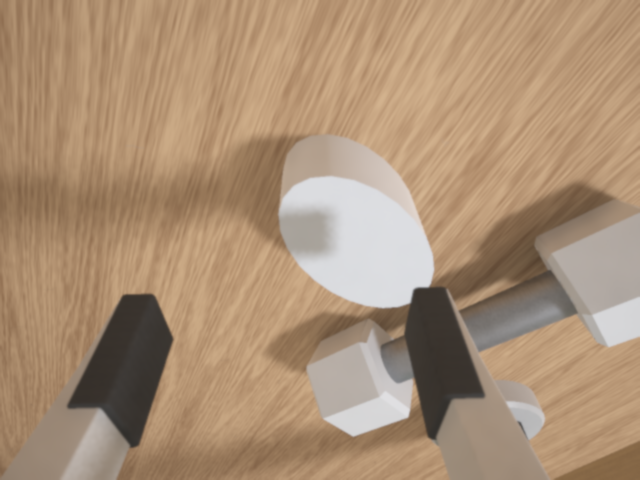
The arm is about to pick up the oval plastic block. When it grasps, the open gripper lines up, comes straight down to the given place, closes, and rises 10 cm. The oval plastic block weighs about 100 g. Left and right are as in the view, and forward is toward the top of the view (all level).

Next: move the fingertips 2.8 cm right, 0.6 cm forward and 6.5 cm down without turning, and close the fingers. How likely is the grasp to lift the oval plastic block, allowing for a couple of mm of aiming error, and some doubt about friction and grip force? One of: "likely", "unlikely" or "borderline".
likely
